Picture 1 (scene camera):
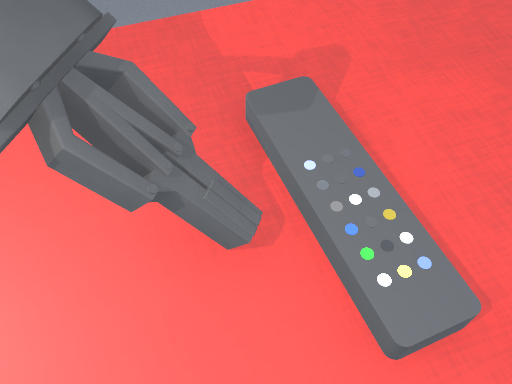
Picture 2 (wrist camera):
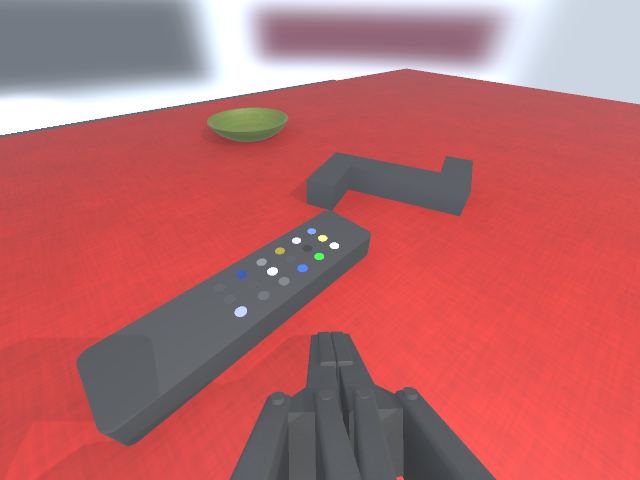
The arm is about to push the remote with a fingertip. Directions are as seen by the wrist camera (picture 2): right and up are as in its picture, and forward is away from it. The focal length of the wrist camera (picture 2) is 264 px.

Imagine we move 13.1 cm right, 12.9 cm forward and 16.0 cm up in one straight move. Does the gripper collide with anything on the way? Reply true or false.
false

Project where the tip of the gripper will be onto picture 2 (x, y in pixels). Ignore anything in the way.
[452, 144]

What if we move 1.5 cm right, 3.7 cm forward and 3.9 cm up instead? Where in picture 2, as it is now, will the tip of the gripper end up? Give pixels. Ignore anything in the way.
[351, 272]

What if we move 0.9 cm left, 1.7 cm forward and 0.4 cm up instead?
[315, 334]

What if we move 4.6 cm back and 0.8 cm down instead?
[335, 428]
